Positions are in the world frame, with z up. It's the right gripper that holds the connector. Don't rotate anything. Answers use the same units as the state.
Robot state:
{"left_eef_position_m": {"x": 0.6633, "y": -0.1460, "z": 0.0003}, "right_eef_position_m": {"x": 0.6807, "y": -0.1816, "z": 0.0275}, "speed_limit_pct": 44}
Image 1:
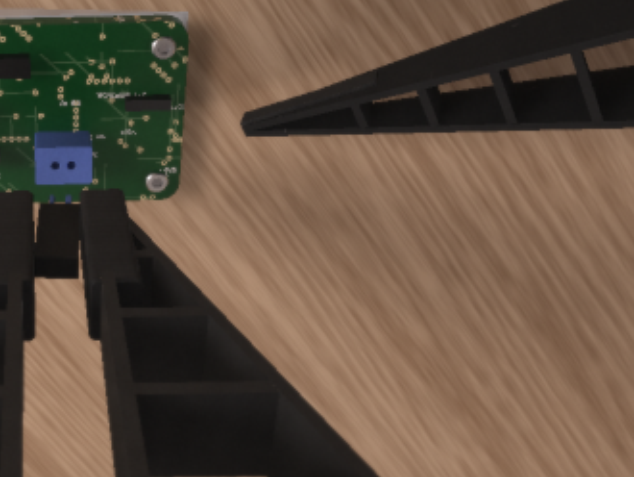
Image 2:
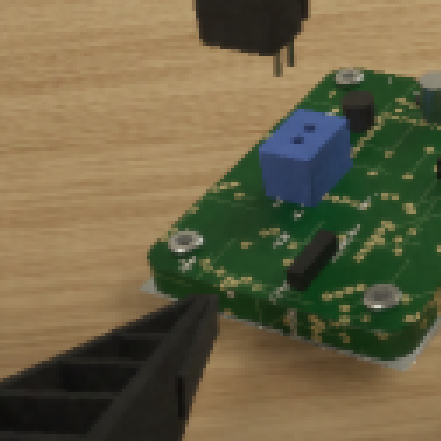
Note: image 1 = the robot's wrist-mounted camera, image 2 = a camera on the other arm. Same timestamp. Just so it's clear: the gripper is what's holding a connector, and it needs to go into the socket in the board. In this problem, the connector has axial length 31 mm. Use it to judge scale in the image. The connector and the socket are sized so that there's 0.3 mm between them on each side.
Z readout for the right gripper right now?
0.0275
